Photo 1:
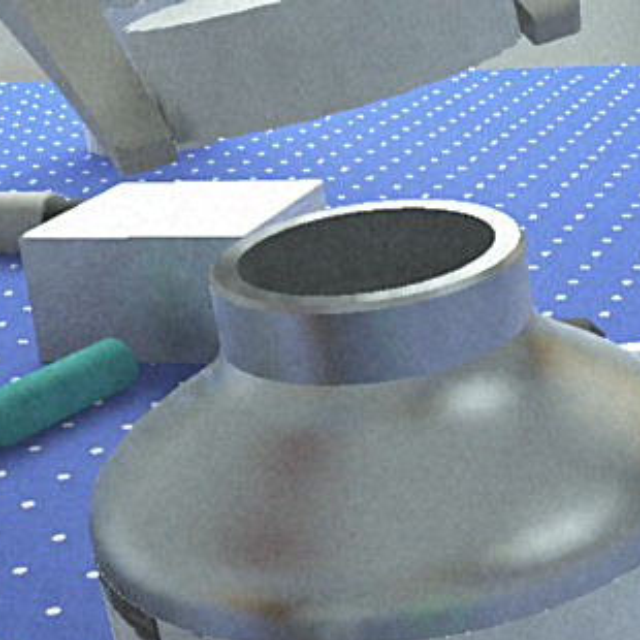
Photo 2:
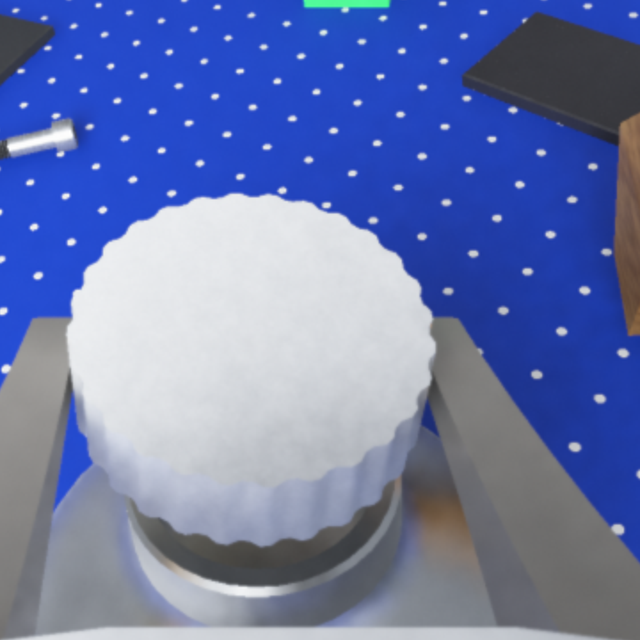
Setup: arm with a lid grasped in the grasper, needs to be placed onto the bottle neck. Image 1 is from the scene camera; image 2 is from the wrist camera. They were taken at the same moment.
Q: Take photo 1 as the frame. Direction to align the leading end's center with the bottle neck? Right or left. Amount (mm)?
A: right, 0.4 mm
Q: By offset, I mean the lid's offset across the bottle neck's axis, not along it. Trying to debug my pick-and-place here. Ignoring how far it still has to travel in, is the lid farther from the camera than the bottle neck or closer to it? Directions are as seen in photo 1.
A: Farther
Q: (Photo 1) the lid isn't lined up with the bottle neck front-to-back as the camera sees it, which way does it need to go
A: forward, toward the camera
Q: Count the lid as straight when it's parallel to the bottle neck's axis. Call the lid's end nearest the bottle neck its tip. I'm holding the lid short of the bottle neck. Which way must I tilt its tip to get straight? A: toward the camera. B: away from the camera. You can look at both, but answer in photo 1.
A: B
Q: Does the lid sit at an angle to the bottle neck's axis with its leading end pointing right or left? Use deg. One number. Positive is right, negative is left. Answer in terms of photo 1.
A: +8.0
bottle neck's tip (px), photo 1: (366, 248)
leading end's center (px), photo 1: (339, 84)
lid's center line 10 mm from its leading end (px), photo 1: (316, 3)
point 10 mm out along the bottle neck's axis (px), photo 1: (355, 173)
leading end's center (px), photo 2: (247, 385)
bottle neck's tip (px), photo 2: (260, 468)
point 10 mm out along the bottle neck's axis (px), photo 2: (255, 422)
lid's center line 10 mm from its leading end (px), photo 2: (249, 339)
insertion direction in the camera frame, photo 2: [0.11, 0.81, 0.58]
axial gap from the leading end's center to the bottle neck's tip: 20.7 mm
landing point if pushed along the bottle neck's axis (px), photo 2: (258, 483)
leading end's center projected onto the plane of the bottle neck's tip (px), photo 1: (362, 242)
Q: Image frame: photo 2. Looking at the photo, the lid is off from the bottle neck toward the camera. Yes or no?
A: Yes
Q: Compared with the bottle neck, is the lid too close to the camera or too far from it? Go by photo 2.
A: Too close
